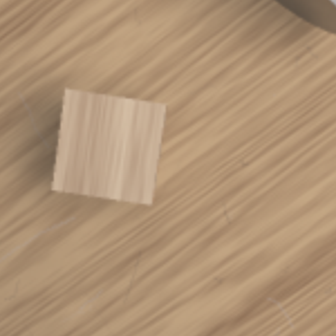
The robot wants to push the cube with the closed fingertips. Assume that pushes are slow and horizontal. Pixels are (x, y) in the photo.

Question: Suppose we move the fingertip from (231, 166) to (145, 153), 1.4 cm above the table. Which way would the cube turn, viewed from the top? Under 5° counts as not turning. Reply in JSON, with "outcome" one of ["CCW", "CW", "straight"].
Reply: {"outcome": "straight"}
